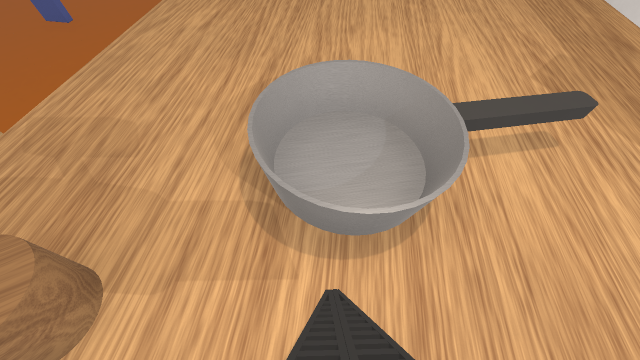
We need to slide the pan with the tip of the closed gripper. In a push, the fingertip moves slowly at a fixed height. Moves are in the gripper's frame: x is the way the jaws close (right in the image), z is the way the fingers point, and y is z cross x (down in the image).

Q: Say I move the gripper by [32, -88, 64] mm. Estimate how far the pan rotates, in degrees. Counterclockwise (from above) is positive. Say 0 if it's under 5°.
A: 0
